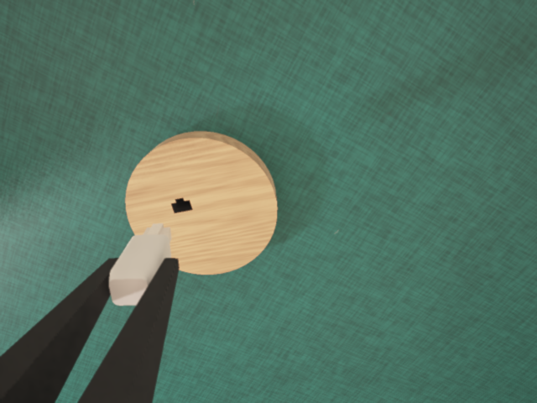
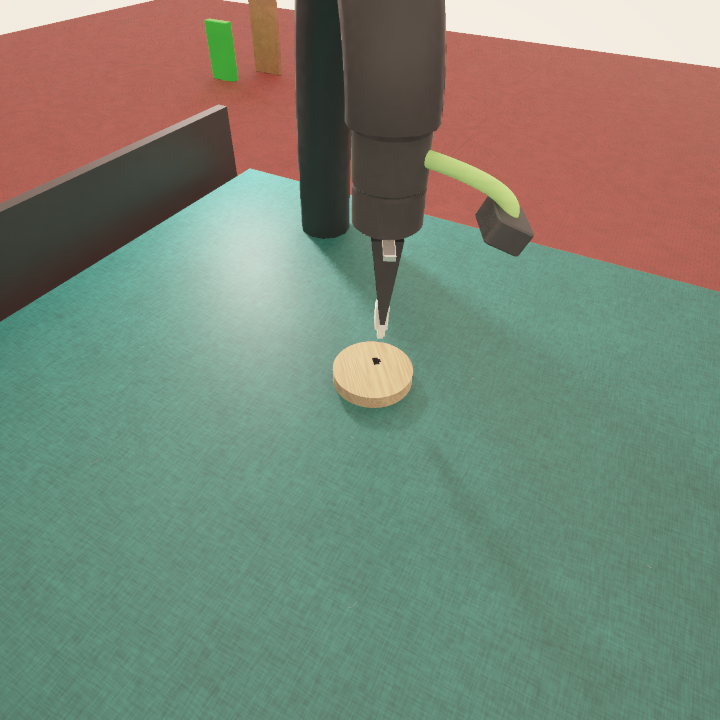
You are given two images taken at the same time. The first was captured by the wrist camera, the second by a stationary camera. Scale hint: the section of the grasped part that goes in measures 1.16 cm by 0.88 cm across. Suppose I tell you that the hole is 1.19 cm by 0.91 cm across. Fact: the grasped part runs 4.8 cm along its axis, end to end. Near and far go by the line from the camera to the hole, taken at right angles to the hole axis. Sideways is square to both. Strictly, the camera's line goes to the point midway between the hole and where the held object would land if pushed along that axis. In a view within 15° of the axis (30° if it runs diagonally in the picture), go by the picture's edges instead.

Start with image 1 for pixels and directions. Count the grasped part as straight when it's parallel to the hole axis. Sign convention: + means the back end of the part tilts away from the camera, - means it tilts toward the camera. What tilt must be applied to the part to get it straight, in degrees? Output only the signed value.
+2
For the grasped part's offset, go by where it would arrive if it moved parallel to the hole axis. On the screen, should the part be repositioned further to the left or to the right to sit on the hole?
It should be repositioned further to the right.
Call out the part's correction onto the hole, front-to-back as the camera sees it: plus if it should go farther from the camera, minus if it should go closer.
+1 mm
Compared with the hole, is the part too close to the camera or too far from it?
Too close
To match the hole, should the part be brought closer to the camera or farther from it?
Farther
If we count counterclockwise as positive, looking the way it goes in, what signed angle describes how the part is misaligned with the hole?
-12°
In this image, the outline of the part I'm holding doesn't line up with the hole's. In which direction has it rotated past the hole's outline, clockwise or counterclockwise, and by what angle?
Clockwise, 12°.
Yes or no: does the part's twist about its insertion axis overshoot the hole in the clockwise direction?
Yes
